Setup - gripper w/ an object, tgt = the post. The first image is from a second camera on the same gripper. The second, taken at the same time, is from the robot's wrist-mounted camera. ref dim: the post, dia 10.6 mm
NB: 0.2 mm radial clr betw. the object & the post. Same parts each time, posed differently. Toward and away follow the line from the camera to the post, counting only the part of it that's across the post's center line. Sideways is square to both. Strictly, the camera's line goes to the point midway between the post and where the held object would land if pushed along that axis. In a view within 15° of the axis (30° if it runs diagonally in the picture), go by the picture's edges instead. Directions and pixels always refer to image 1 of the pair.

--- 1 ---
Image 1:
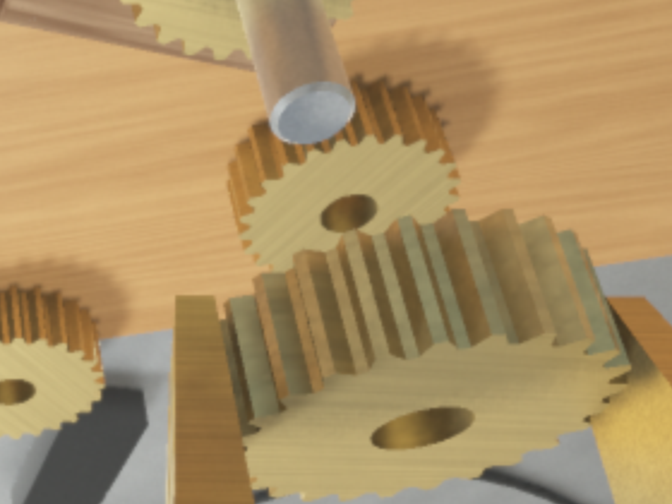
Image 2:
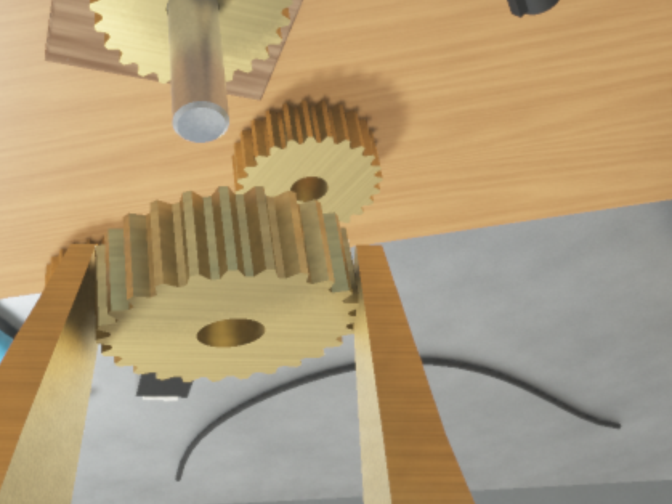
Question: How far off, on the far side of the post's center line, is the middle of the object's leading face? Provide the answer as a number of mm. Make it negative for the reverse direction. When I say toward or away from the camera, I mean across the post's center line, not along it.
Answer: 1
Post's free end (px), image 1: (313, 118)
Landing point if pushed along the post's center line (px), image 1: (329, 118)
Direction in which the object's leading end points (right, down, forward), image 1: [-0.12, -0.89, 0.44]
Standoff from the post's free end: 30 mm

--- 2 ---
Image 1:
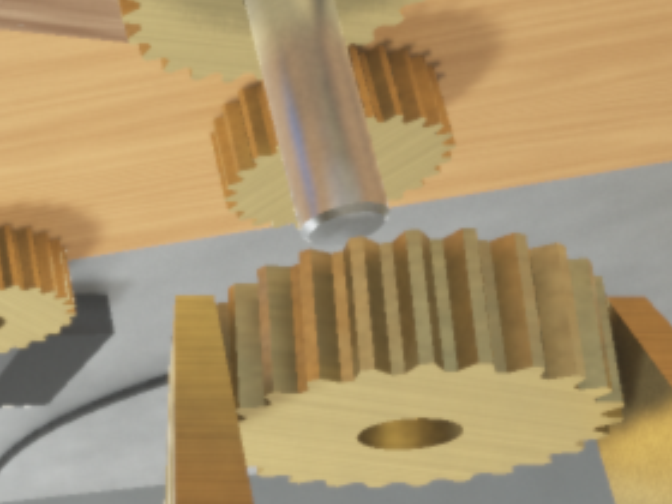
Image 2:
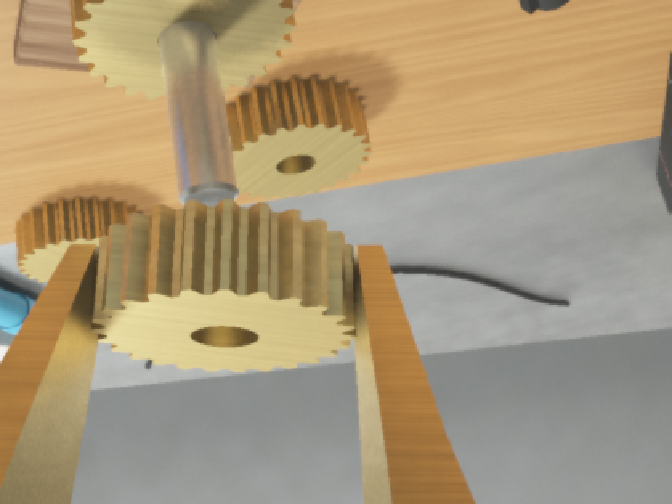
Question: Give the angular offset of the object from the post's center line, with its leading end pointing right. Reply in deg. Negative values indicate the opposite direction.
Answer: 8
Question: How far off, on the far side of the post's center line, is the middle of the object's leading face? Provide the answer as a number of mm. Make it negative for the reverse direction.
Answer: -4
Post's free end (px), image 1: (346, 229)
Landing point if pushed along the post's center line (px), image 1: (369, 208)
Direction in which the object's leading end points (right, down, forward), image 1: [0.01, -0.94, 0.35]
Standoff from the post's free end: 13 mm

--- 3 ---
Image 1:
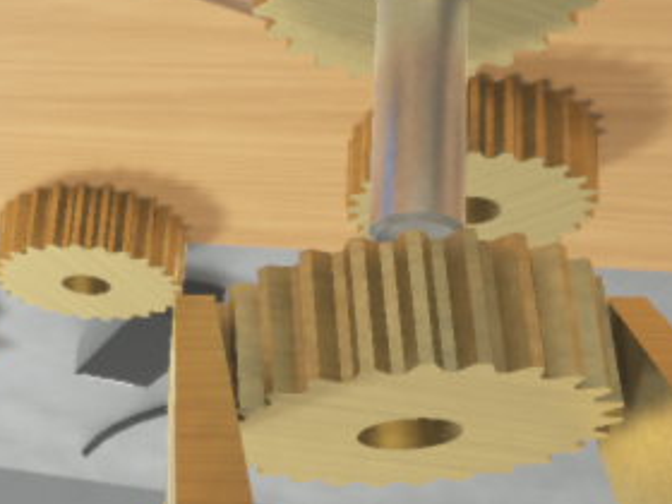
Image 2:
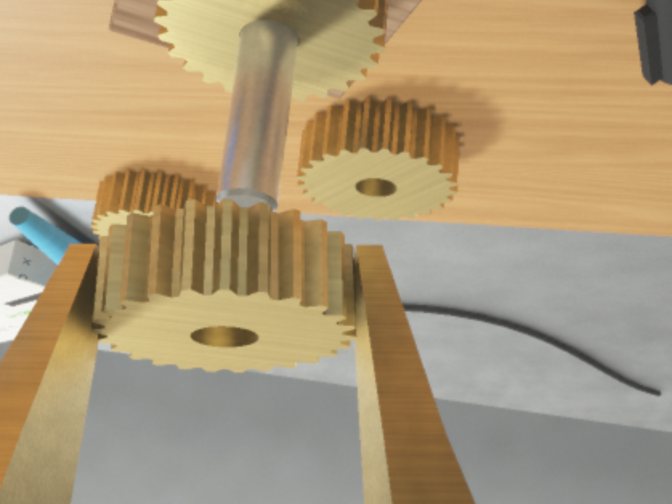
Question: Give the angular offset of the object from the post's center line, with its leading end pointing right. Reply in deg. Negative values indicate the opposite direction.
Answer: -7
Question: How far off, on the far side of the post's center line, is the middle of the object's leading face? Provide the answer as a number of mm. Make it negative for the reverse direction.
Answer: -1
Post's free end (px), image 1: (416, 239)
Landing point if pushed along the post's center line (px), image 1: (400, 235)
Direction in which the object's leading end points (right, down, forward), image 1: [0.01, -0.94, 0.35]
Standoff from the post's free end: 10 mm

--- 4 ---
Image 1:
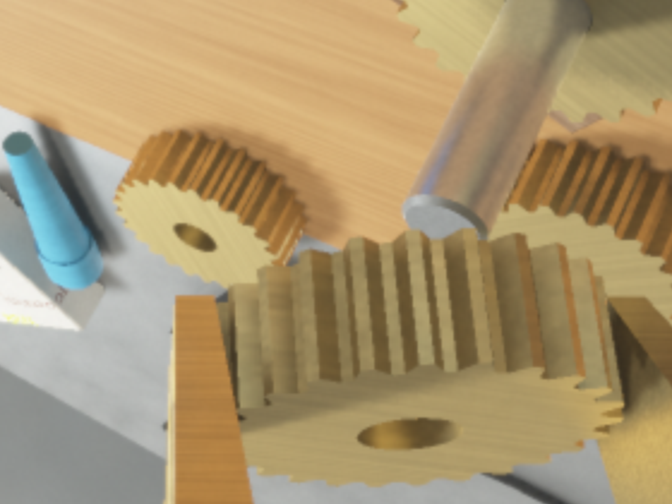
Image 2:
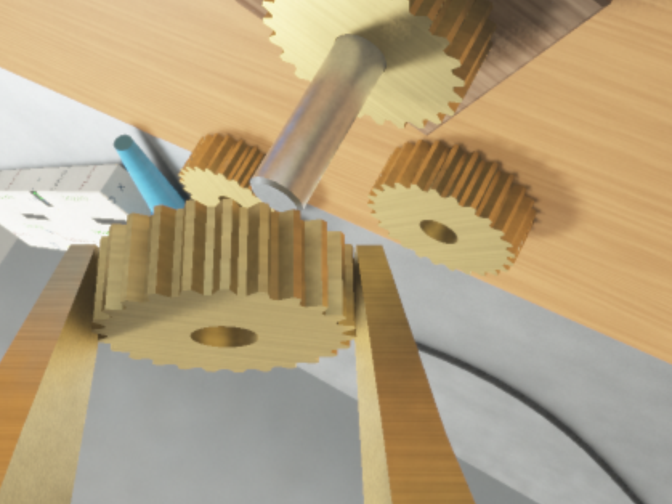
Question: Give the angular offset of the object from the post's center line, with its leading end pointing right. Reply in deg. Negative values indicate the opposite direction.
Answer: -28
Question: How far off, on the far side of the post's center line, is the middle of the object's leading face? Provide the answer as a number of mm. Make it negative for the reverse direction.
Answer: -5
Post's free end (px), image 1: (441, 228)
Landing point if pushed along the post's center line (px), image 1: (452, 205)
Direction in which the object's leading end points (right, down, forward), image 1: [0.01, -0.94, 0.35]
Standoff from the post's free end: 15 mm

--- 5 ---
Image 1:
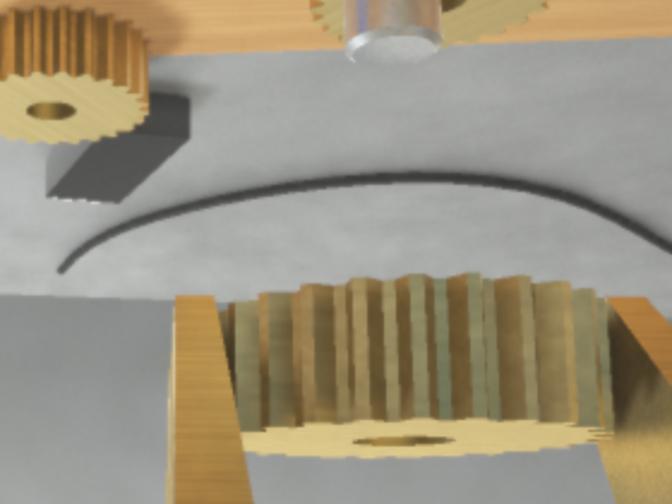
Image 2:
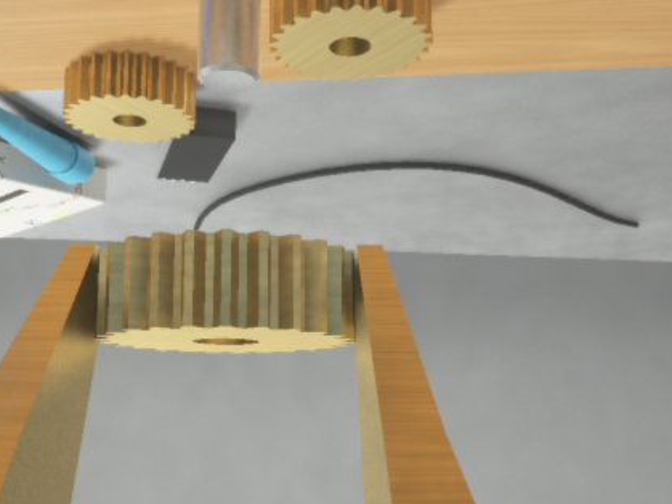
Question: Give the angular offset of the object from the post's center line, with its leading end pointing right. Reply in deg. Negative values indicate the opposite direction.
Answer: 0
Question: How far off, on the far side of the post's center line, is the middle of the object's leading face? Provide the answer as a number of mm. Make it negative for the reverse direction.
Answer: 2
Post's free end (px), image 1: (393, 52)
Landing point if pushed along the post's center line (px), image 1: (388, 60)
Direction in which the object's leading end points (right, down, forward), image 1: [0.01, -0.99, 0.15]
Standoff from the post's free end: 30 mm

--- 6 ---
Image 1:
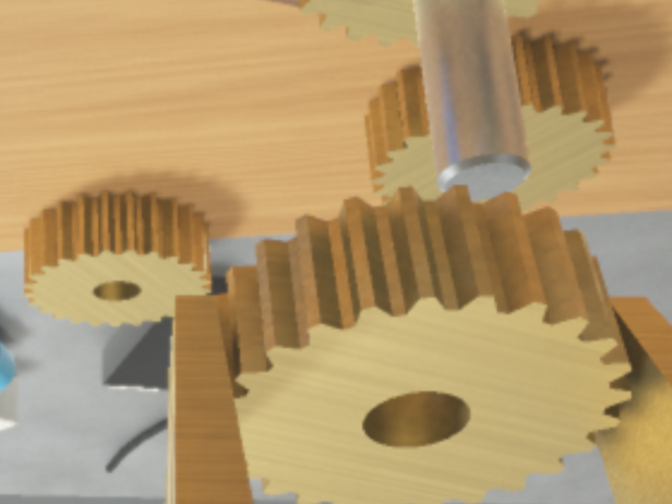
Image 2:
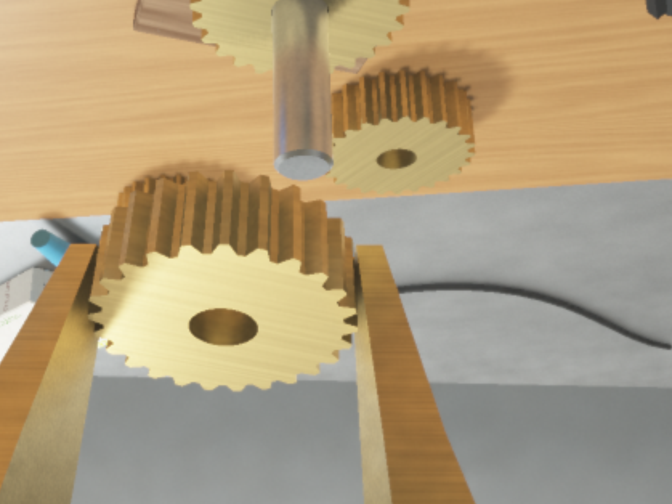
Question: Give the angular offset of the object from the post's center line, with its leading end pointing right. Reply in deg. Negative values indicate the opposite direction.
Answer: -3
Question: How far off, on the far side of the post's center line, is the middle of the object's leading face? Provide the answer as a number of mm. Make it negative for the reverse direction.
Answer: -7
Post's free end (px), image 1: (484, 182)
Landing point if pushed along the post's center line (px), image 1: (380, 169)
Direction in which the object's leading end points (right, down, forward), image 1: [0.02, -0.82, 0.57]
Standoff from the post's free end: 18 mm
